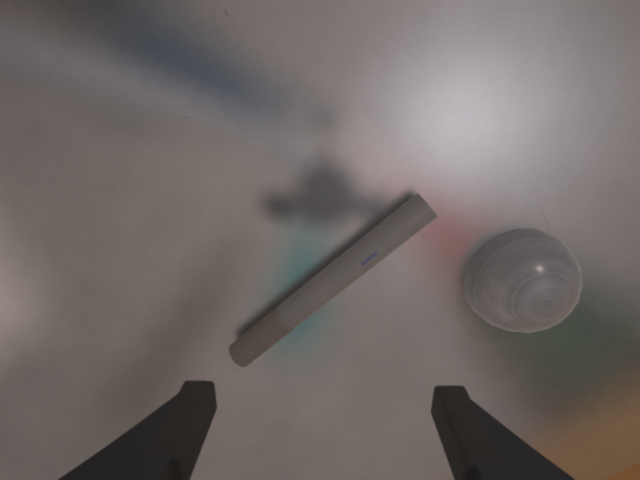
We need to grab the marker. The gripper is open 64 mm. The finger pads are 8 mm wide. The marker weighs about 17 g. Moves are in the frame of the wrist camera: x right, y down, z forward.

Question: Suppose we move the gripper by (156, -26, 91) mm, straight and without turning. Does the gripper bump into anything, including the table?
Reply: Yes.

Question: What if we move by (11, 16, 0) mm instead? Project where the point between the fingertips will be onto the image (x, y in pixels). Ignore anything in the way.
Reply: (361, 449)

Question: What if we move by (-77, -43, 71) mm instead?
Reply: (167, 246)

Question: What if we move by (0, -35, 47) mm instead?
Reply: (322, 267)
